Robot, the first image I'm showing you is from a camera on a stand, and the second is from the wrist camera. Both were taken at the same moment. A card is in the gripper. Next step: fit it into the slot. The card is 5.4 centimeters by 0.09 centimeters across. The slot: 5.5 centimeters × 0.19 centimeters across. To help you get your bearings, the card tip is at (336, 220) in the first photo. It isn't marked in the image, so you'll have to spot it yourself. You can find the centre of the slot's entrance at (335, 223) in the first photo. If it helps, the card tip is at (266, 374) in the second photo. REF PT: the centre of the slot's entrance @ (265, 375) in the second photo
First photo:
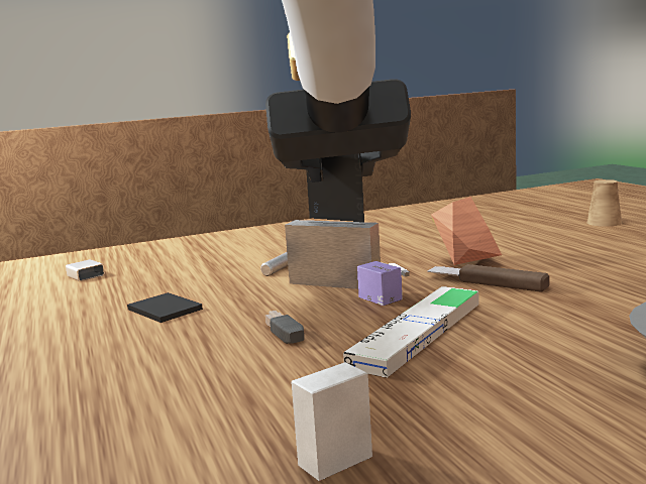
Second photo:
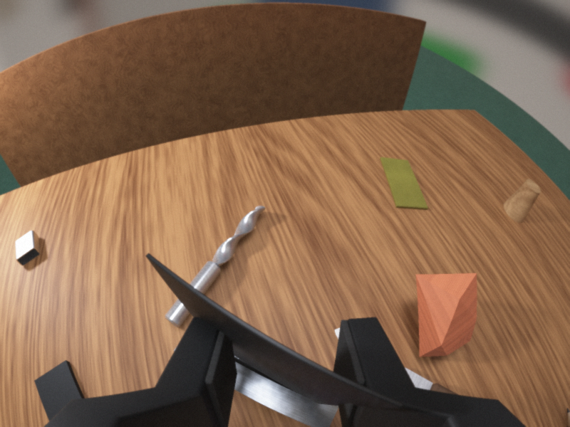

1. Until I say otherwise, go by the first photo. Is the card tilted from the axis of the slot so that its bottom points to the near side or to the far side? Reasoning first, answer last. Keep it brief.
If it were straight, the card would be seen about 78° from end-on
It's seen about 75° from end-on
Its back end leans 78 - 75 = 3° to the near side, so its bottom points to the far side
Answer: Far side
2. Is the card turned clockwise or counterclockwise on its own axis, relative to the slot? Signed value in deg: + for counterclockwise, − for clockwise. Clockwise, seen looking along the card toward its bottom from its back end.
-4
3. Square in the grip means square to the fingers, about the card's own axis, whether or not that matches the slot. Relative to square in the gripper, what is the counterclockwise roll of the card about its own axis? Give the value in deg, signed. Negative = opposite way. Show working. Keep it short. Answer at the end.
Across its bottom, its midline runs from (311, 218) to (362, 222)
Square in the fingers, that would run from (307, 222) to (365, 218)
So it's rolled about 31° clockwise
Answer: -31
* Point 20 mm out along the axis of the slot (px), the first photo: (334, 200)
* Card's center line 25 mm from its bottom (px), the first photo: (334, 192)
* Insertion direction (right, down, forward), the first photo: [0.07, 0.97, 0.23]
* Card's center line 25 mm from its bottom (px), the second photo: (265, 369)
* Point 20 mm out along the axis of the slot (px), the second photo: (264, 369)
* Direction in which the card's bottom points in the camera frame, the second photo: [-0.05, 0.62, 0.79]
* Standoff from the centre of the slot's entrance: 2.7 mm
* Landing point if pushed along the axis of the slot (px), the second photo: (267, 375)
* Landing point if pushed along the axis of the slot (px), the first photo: (336, 223)
